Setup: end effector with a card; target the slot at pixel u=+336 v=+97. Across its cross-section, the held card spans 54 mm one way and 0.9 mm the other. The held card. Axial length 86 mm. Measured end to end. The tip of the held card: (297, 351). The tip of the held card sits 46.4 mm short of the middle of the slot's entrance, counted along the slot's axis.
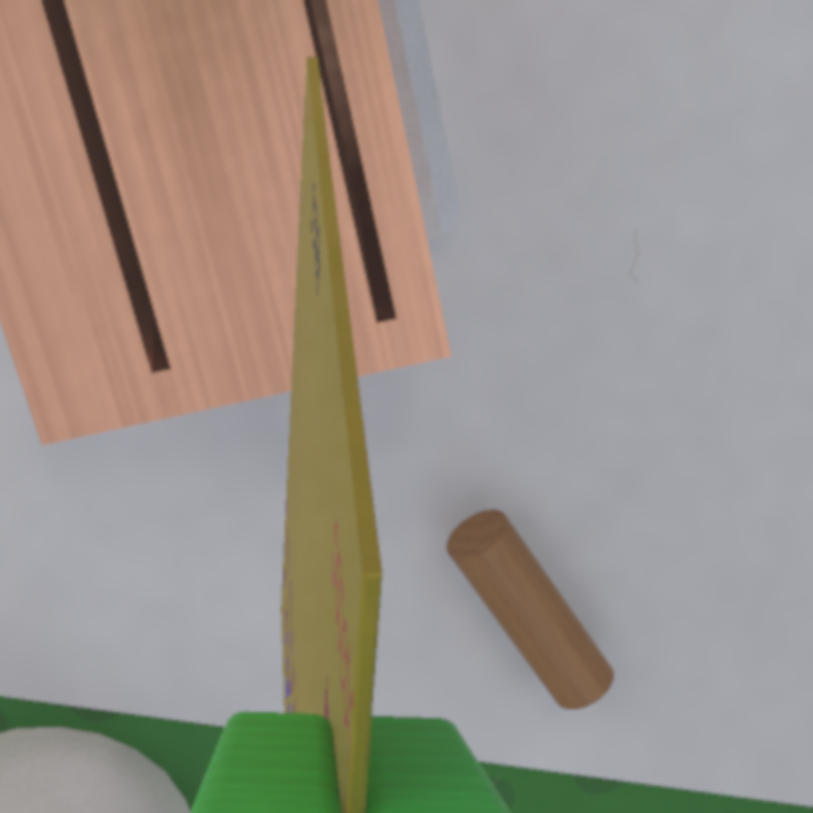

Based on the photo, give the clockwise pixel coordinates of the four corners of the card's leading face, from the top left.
(305, 72), (316, 72), (290, 595), (281, 595)
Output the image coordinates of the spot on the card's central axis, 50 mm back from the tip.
(315, 651)
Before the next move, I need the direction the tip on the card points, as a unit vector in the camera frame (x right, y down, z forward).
[0.06, -0.46, 0.89]
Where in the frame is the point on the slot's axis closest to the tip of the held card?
(364, 274)
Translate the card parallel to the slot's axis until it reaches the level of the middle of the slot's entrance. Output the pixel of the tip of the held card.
(282, 164)
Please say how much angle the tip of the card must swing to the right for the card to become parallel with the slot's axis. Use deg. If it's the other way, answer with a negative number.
0
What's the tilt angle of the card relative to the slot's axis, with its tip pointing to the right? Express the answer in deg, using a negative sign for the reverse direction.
0
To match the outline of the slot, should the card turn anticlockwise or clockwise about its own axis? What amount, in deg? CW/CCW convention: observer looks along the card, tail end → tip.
Anticlockwise, 15°
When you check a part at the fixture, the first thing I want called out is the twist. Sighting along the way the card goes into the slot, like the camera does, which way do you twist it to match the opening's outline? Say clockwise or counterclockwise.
counterclockwise
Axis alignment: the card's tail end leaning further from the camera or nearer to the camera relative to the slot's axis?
Nearer
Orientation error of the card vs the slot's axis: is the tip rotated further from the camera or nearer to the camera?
Further
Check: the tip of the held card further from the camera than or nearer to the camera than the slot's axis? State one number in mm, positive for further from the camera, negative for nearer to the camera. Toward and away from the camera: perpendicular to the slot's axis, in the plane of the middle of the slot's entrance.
7
